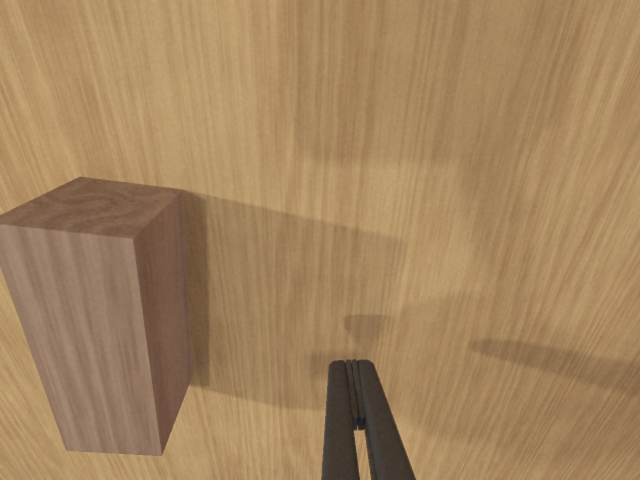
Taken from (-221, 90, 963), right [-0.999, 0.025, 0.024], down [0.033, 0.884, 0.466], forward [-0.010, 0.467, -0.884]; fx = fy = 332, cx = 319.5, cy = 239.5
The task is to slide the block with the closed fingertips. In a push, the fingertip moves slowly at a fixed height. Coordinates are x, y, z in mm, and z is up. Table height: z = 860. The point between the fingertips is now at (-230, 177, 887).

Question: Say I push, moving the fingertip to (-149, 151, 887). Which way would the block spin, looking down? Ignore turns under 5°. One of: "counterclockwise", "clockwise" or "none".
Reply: counterclockwise

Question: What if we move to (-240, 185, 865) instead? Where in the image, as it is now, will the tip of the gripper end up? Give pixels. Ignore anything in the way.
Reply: (369, 334)

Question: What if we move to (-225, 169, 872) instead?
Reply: (332, 319)

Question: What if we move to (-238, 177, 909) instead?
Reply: (387, 430)

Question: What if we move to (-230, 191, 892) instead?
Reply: (351, 409)

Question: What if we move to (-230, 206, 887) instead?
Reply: (349, 423)
